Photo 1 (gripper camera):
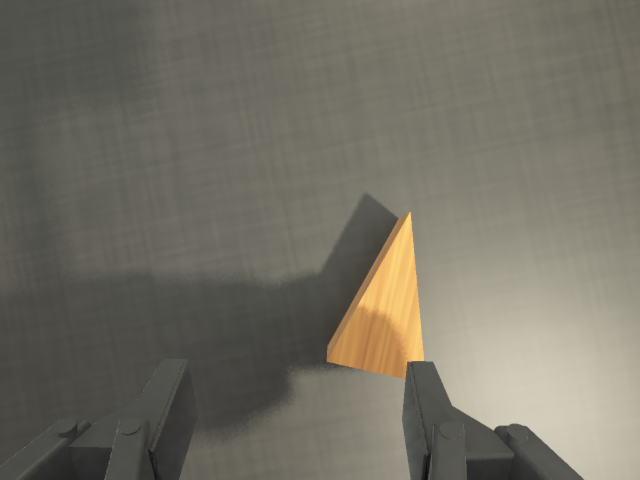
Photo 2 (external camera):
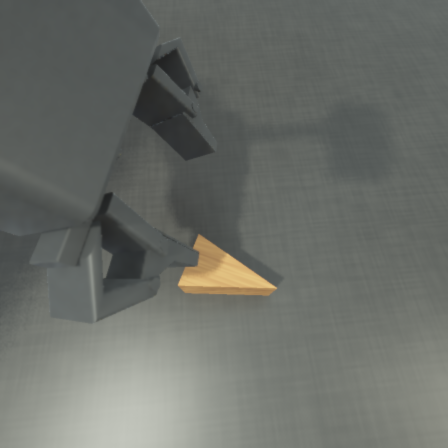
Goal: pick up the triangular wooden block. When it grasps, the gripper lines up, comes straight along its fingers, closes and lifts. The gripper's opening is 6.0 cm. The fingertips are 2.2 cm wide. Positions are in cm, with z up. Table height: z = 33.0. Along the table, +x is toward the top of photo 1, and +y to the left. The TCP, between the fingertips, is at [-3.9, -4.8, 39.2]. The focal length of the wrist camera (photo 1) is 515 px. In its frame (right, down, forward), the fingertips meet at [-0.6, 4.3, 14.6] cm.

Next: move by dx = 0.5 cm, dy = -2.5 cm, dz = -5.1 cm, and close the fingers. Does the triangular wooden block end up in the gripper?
Yes

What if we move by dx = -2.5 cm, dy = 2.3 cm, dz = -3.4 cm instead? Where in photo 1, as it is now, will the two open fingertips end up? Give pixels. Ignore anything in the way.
[154, 437] and [325, 439]

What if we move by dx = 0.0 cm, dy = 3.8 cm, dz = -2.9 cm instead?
[105, 366] and [279, 368]

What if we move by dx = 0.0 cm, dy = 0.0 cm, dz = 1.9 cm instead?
[172, 408] and [415, 411]

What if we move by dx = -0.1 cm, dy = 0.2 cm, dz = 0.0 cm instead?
[185, 394] and [395, 396]
